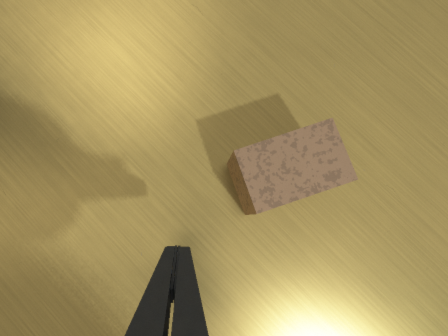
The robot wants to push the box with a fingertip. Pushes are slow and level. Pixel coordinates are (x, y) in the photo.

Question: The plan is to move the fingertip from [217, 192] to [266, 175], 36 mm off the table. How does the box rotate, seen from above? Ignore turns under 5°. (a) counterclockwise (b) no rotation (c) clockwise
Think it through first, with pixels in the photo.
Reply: In the photo, it goes mostly right.
The center of mass is at [284, 170]. Projected to the push's height, it's at [292, 166].
The push's line passes through the center of mass.
Pushing right, through the center of mass, slides it with almost no turn.
Answer: b
